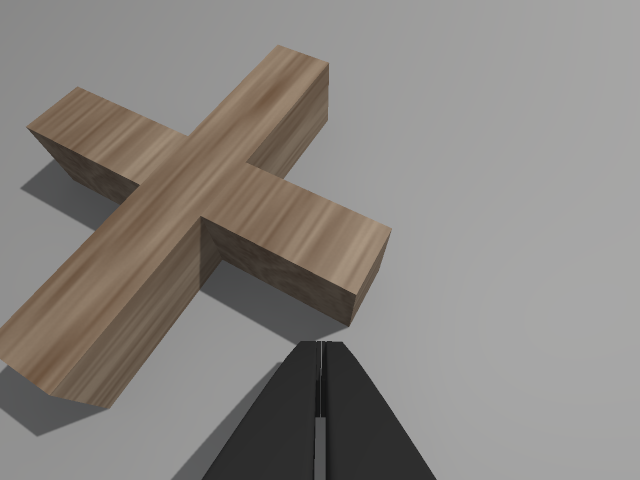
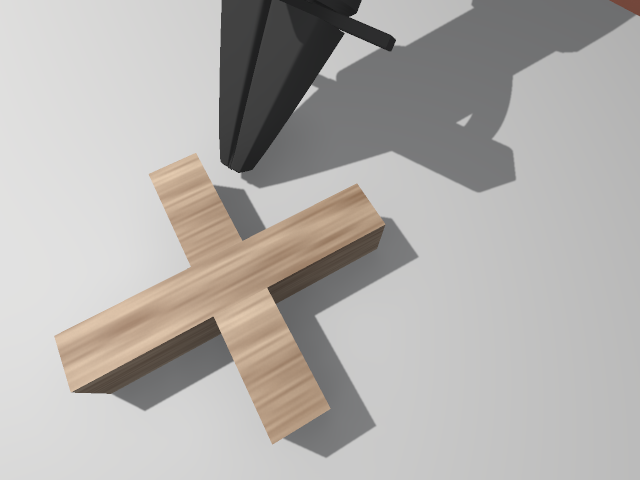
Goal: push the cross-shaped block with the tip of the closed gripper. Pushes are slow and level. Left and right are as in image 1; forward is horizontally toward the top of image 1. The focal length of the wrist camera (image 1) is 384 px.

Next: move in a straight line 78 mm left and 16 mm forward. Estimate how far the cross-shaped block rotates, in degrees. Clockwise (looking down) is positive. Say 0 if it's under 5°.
17

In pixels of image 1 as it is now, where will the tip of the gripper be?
(106, 313)

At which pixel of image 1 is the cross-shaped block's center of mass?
(205, 200)

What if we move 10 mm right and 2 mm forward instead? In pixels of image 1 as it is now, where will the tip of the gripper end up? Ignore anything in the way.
(350, 352)
